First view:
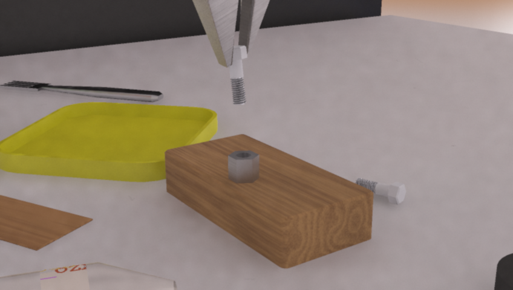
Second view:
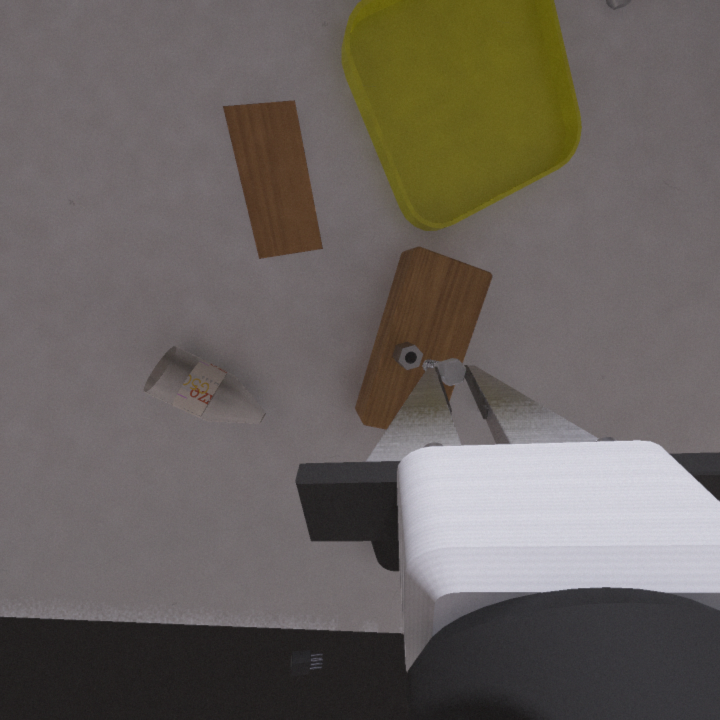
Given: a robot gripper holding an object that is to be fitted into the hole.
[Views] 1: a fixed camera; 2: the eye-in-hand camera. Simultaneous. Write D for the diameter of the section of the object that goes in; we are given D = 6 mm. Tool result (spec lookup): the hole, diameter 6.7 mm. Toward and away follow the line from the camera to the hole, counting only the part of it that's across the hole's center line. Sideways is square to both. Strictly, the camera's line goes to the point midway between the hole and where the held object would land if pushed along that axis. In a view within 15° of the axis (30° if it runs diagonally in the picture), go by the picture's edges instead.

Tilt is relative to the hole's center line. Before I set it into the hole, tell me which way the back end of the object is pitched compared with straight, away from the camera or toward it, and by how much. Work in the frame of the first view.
Away from the camera by 5°
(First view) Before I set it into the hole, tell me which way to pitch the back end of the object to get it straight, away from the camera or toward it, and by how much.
Toward the camera by 5°
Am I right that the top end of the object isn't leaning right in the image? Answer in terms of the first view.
Yes
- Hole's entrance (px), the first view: (243, 155)
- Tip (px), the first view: (239, 103)
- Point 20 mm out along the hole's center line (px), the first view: (243, 112)
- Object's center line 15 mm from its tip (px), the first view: (236, 69)
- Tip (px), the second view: (428, 365)
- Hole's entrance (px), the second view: (410, 357)
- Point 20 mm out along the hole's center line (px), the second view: (426, 366)
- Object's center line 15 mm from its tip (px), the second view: (443, 369)
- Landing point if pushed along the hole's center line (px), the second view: (410, 355)
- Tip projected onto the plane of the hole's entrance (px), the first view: (240, 154)
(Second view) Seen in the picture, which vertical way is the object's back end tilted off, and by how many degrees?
Up, 6°
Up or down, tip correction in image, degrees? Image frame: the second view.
Up 6°
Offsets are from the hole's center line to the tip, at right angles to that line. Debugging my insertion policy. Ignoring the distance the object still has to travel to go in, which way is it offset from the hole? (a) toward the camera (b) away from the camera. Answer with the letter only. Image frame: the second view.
a
